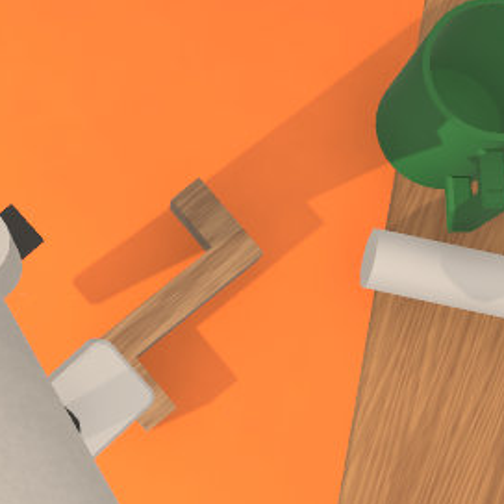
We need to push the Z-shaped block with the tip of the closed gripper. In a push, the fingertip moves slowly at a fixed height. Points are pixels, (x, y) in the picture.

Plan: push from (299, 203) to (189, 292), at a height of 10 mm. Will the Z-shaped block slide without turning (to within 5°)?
Yes

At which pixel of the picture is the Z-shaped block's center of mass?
(172, 304)

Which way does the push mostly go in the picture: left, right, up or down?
left
